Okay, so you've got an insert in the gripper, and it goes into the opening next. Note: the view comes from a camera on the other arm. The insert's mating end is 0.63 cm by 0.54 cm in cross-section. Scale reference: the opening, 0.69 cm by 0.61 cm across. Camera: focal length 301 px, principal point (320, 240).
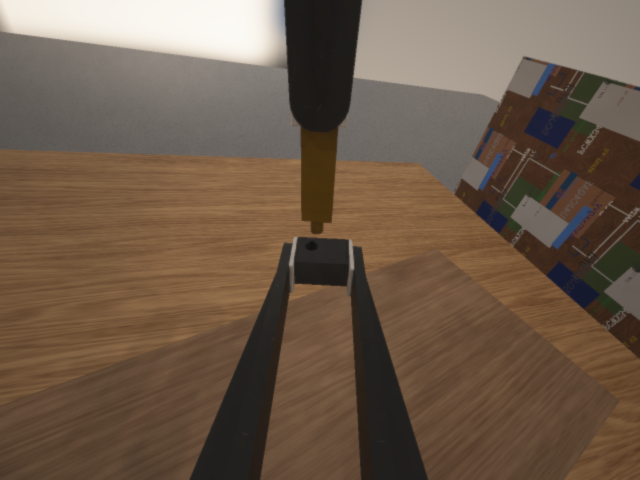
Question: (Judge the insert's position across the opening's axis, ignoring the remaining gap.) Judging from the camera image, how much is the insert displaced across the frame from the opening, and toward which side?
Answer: 2 mm toward the right

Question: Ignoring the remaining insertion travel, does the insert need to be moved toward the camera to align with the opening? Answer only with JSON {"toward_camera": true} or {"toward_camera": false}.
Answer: {"toward_camera": false}

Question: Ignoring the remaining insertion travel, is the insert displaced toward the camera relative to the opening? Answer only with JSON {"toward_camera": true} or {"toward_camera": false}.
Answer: {"toward_camera": true}

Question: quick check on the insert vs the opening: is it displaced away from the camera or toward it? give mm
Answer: toward the camera, 6 mm
